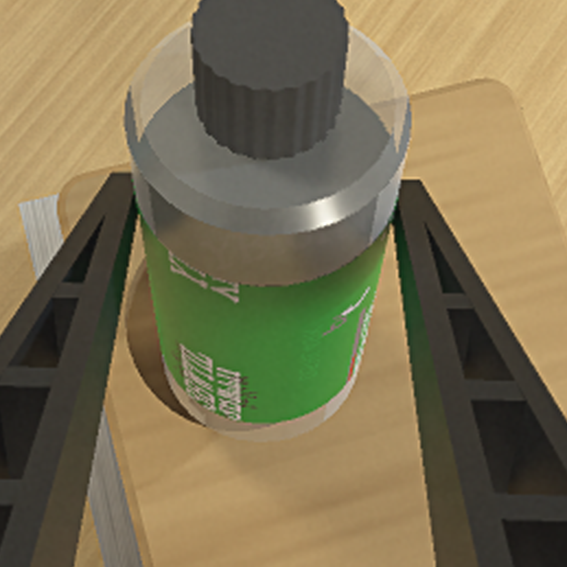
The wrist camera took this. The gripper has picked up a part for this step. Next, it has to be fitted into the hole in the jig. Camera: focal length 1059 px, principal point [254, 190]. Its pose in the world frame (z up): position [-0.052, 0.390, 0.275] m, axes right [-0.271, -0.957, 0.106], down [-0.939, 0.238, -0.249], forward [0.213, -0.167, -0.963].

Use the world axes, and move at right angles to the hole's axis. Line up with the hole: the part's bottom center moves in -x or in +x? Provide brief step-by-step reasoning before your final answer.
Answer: Move right ≈ -3.5 mm, along [-0.27, -0.96, 0.00]
Move down in the image ≈ -6.3 mm, along [-0.96, 0.27, 0.00]
x: -3.5 × -0.27 + -6.3 × -0.96 = 7.0 mm
So: +x
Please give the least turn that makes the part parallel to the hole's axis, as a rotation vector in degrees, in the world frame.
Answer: [0, -19, 0]
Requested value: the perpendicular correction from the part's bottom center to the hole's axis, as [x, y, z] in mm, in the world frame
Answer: [7.0, 1.6, 0.0]
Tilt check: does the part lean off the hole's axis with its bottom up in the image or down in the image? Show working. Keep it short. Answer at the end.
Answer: Bottom at [261, 351]
50 mm back along its center line: [265, 187]
If it were straight, that would be at [308, 307]
The difference has a component of 124.3 px up in the image
At about 8.04 px/mm, that's 124.3 / 8.04 = 15.5 mm
Its top leans asin(15.5 / 50) = 18° that way, so its bottom points down in the image
So: down
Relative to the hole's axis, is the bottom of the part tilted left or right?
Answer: right
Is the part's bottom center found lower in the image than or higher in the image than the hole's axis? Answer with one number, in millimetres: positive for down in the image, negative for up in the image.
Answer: 6.3
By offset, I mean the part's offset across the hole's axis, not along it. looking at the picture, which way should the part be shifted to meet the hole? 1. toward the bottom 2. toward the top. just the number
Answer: 2
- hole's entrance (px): [236, 317]
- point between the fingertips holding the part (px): [265, 190]
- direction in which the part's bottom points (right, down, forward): [-0.01, 0.54, 0.84]
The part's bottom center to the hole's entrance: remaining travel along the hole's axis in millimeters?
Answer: Unclear when looking along the axis: about 0 to 18 mm. A side view would help.
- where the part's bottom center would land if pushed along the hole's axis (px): [257, 355]
